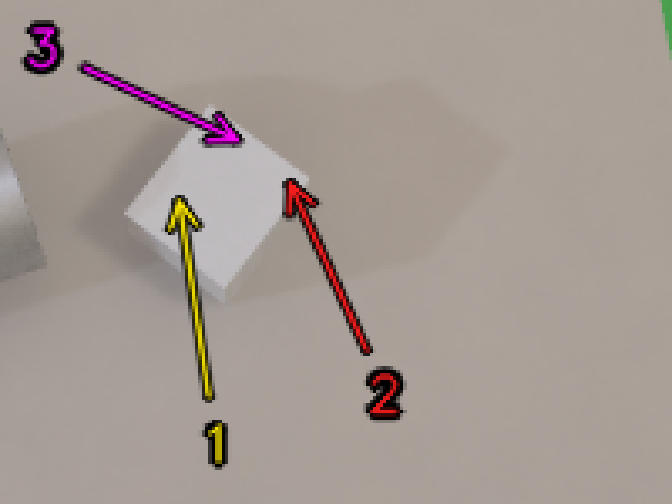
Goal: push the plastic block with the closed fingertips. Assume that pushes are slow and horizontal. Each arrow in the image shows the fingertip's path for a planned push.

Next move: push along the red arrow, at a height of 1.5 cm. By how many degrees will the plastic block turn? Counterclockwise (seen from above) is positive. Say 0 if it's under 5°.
23
